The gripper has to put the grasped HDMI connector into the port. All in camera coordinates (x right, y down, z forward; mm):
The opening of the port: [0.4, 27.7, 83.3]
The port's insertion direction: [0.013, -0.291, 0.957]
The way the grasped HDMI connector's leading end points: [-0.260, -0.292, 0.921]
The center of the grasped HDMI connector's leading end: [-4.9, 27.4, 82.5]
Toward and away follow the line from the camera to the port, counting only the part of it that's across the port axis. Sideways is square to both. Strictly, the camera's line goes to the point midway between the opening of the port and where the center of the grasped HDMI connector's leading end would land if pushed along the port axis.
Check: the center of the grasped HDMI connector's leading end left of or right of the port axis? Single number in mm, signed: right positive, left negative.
-5

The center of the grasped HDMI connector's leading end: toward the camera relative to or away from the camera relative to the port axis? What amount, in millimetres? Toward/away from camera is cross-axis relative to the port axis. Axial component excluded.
0 mm

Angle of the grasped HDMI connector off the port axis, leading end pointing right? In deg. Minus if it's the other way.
-16
